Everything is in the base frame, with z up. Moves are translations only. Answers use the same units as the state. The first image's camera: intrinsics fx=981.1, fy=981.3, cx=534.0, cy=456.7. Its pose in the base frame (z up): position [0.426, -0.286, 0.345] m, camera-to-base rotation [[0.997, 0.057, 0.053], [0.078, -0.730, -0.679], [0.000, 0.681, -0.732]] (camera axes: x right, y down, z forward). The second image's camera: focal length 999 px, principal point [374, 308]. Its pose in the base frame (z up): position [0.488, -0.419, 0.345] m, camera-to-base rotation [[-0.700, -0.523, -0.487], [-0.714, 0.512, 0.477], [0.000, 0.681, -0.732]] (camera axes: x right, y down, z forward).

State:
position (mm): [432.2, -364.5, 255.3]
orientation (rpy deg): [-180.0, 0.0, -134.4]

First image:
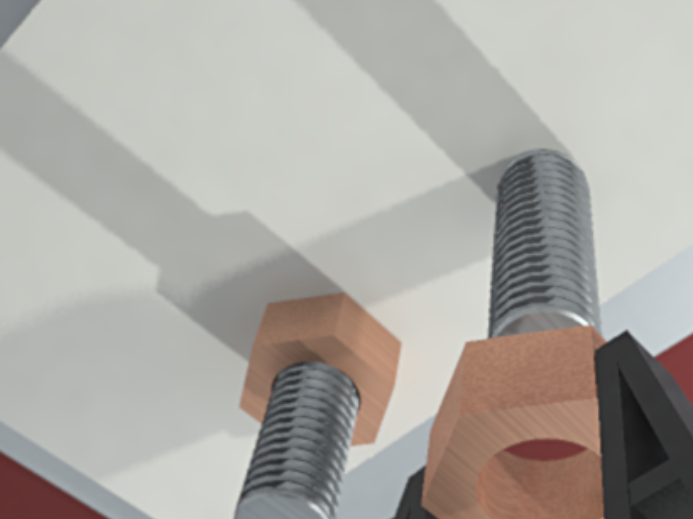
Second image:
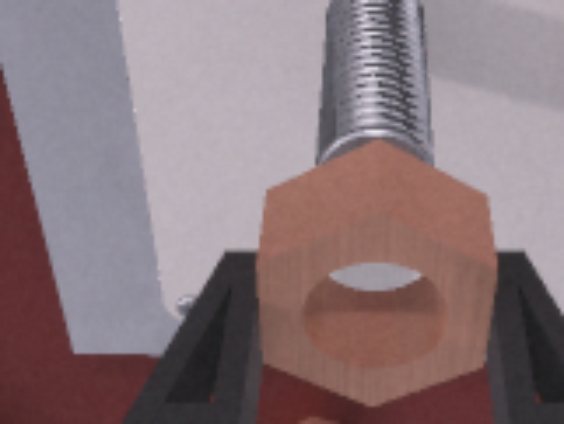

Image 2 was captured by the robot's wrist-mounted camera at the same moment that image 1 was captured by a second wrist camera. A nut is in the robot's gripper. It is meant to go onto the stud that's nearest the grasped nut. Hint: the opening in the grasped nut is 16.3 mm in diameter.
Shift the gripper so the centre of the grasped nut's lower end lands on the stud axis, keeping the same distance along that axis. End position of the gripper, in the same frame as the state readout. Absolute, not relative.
[432.3, -364.6, 255.3]
